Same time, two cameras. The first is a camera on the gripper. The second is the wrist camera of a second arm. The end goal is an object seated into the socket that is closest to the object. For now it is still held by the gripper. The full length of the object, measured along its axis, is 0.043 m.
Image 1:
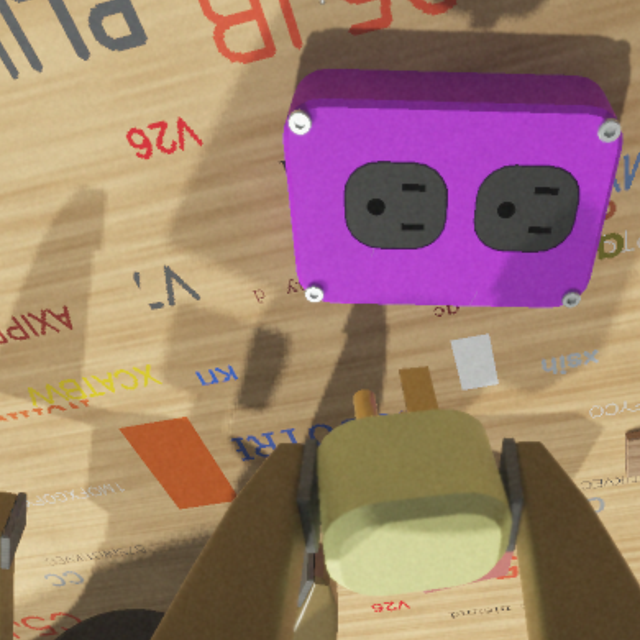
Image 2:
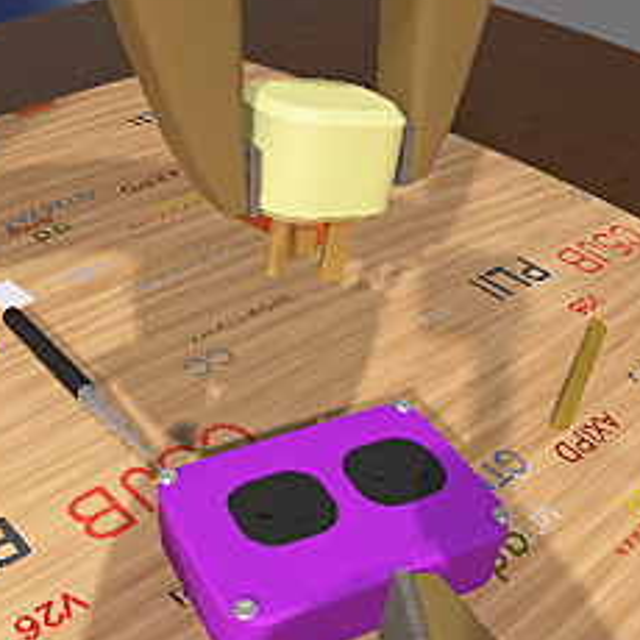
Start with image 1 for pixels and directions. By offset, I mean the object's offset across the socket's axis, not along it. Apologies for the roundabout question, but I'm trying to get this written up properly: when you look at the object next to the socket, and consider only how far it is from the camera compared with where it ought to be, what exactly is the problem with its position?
It's too far from the camera

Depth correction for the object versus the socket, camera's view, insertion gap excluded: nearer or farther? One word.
nearer

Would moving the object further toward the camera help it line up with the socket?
Yes

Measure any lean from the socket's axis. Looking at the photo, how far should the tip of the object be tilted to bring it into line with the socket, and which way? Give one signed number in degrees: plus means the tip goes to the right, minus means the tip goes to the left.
8.3°

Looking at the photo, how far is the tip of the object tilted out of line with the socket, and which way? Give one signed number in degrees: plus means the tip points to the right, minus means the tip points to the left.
-8.3°
